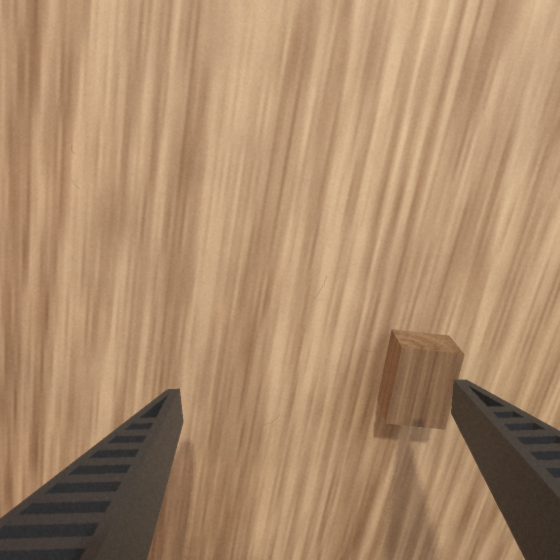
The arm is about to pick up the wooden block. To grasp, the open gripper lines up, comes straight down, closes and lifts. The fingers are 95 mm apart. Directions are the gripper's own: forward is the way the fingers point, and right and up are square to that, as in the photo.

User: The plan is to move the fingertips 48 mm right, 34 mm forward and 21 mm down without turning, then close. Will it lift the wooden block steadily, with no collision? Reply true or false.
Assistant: false
